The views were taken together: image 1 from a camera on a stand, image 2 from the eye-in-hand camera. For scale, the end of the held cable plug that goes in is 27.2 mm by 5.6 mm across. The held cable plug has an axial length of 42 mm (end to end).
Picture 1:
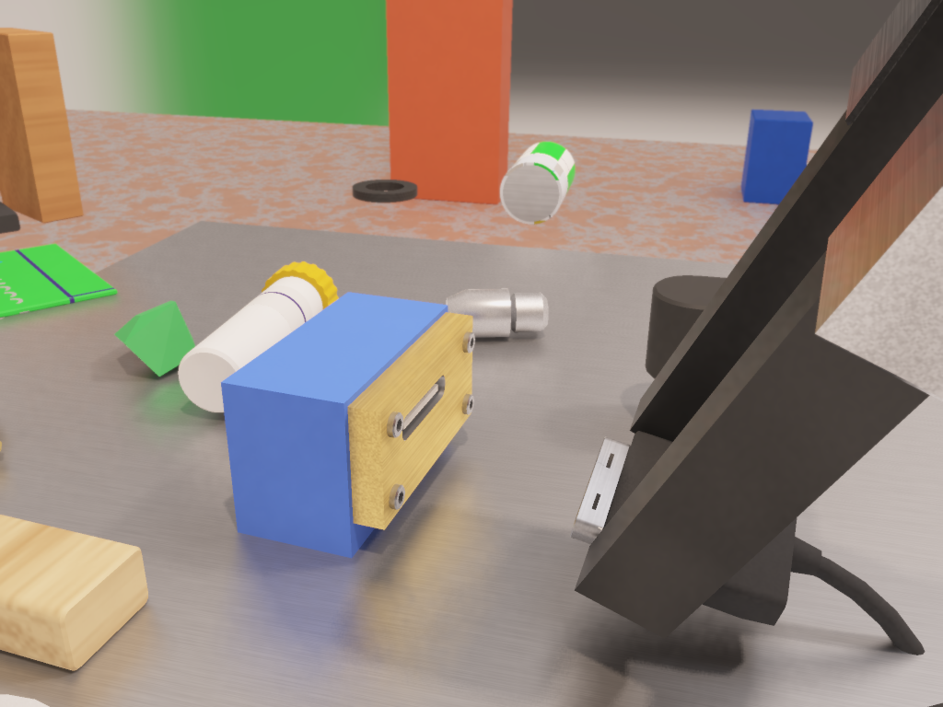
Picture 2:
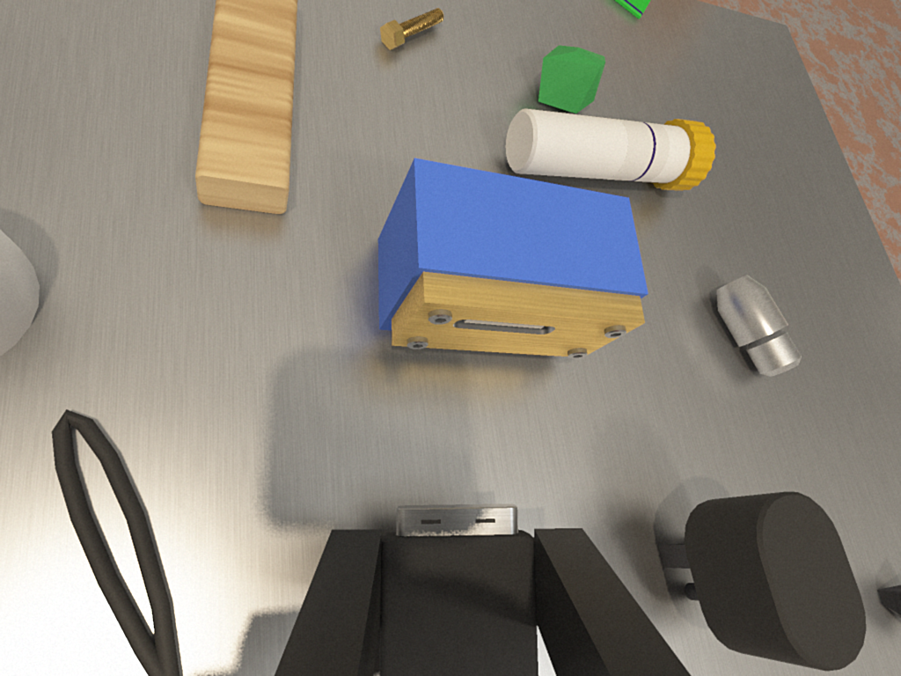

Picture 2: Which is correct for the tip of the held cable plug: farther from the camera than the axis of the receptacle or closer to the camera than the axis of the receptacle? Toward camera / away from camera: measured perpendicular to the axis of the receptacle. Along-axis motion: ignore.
closer
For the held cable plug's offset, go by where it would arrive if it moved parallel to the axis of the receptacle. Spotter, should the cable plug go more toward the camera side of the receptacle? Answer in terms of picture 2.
No
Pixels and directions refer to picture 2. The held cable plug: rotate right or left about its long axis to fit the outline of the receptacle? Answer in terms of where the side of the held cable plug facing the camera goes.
right
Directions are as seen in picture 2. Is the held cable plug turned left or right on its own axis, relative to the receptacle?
left
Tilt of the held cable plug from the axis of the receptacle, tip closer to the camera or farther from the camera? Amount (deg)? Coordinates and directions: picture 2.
closer, 10°
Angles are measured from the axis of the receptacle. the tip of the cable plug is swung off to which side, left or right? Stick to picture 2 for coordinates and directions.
right
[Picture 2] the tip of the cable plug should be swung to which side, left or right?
left
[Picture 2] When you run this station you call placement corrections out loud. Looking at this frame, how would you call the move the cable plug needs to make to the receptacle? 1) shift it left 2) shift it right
2
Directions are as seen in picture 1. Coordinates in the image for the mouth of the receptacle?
(424, 406)
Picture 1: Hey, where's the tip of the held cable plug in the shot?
(587, 484)
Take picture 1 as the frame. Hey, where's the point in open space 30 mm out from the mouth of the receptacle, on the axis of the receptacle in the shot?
(546, 426)
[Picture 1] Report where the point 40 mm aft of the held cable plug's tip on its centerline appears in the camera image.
(776, 549)
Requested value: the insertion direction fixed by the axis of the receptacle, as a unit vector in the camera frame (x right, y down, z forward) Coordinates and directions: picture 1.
[-0.95, -0.14, 0.29]
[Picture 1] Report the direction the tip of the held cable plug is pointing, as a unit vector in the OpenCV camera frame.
[-0.93, -0.30, 0.20]
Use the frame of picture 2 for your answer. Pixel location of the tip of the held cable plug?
(457, 506)
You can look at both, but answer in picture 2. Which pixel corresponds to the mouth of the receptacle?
(505, 327)
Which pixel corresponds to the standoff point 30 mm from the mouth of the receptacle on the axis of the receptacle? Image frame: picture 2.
(517, 445)
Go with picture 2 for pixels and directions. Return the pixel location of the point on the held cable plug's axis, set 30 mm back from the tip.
(458, 650)
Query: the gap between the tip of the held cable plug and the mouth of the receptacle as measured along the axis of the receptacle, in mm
43 mm
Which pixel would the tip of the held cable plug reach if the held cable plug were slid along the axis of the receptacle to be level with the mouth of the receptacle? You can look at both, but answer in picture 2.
(446, 329)
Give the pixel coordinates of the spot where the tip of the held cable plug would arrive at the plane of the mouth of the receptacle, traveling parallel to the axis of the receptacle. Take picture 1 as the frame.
(401, 450)
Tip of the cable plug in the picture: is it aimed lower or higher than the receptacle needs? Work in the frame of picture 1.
higher
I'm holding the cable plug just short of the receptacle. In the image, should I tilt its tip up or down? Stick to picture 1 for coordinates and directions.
Down
